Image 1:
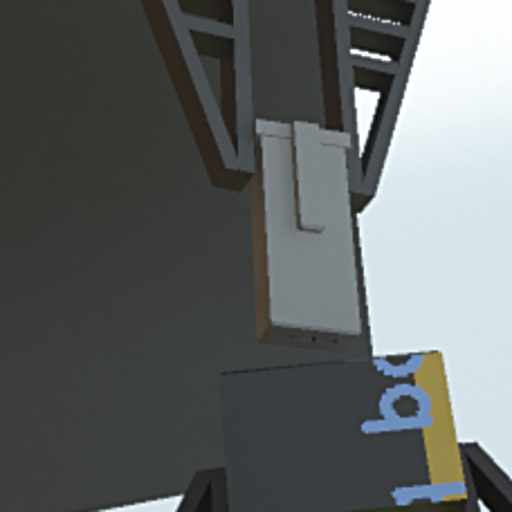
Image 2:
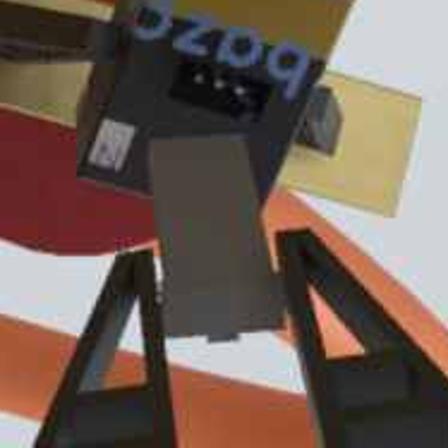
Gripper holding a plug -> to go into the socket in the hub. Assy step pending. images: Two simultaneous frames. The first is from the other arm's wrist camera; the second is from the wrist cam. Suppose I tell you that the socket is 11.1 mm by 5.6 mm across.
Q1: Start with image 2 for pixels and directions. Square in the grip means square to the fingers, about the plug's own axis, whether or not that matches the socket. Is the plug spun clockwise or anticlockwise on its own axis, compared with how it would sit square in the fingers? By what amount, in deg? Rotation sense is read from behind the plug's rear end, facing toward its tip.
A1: 4 deg clockwise
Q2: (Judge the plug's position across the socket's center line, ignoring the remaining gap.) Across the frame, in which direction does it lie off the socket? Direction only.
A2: left
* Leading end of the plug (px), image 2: [195, 154]
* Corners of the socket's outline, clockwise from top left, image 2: [183, 57], [273, 84], [256, 124], [166, 98]
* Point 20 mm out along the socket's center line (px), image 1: [318, 266]
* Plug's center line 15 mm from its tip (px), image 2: [210, 236]
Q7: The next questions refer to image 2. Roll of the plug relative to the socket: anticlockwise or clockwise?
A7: Anticlockwise
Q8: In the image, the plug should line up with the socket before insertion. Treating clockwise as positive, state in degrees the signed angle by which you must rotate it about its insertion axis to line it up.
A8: +21°
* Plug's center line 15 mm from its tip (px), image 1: [301, 223]
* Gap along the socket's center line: 0.0089 m
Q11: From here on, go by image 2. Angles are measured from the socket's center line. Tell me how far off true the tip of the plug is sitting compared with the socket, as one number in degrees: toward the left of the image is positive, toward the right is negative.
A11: 2°
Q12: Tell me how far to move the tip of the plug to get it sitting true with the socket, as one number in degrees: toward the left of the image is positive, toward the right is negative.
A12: -2°
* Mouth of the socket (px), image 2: [220, 91]
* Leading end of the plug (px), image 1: [309, 339]
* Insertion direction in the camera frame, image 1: [0.09, 0.79, -0.61]
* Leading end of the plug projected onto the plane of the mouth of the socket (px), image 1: [317, 413]
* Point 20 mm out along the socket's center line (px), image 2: [233, 190]
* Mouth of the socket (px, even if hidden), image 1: [338, 425]
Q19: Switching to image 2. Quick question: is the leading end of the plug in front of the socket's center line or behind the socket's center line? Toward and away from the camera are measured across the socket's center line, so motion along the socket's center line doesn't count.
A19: Behind
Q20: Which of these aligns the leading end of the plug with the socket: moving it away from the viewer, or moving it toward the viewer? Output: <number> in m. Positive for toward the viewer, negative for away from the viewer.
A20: 0.0023
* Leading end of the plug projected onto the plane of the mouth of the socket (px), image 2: [191, 112]
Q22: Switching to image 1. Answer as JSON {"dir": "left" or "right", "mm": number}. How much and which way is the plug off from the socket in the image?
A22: {"dir": "left", "mm": 2.1}
